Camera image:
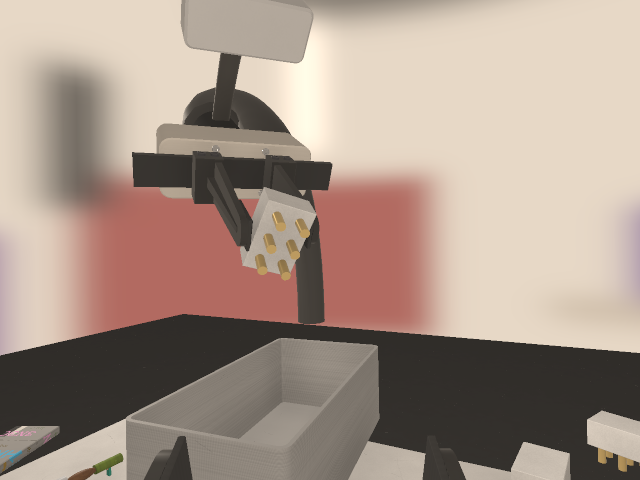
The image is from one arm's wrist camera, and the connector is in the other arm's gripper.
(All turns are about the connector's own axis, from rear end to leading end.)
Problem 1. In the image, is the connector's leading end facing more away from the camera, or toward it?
Toward
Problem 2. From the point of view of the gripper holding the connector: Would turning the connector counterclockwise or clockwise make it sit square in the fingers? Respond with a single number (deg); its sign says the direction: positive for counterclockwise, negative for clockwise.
-14
